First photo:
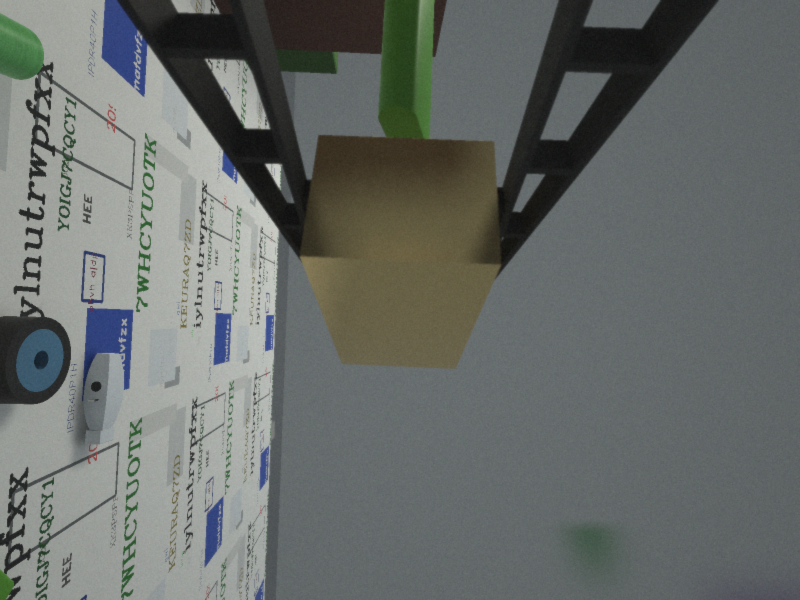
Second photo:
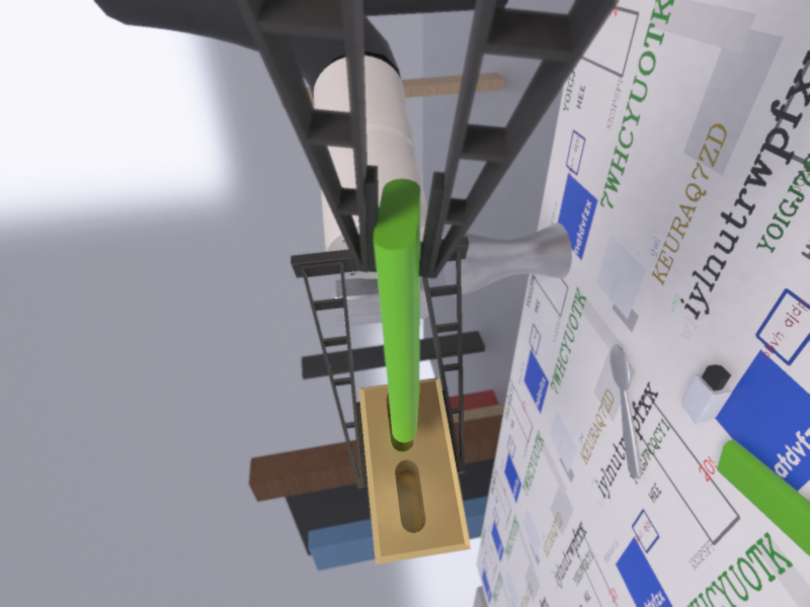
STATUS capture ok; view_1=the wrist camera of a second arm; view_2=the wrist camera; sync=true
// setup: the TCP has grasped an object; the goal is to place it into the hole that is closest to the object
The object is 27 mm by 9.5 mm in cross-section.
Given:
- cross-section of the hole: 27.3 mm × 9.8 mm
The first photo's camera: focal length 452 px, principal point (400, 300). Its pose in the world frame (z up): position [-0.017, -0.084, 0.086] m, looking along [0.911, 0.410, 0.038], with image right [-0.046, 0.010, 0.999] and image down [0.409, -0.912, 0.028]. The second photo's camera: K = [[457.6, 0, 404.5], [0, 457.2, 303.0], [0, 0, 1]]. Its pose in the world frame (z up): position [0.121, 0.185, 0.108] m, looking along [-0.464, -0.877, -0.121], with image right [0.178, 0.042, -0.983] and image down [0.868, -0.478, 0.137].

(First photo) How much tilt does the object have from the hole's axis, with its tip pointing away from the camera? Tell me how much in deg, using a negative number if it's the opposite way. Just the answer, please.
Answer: 13
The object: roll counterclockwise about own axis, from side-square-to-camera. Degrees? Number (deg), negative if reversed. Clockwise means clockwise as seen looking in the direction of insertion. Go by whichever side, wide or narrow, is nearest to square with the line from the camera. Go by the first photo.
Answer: -14
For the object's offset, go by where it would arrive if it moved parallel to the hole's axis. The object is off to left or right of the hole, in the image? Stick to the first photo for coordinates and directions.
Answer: Left
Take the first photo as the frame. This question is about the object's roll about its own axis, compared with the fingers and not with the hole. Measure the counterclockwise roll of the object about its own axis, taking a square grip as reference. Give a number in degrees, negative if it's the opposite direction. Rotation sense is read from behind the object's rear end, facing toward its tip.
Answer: -1
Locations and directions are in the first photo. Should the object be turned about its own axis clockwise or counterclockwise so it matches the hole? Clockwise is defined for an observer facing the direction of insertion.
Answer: Counterclockwise
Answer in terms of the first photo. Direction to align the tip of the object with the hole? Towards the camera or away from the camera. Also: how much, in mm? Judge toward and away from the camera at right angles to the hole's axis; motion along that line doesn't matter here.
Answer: Towards, 0.5 mm
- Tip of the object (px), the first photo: (405, 138)
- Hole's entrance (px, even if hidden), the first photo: (413, 182)
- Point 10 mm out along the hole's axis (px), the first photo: (414, 151)
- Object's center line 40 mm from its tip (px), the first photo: (411, 8)
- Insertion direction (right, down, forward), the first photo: [-0.04, 0.91, -0.41]
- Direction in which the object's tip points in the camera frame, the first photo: [-0.04, 0.98, -0.20]
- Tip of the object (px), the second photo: (406, 410)
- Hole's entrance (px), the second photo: (399, 419)
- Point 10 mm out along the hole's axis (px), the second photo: (399, 413)
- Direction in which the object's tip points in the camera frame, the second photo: [0.02, 0.65, 0.76]
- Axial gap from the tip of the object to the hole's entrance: 14.6 mm
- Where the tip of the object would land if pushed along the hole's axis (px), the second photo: (405, 419)
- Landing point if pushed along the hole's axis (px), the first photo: (403, 183)
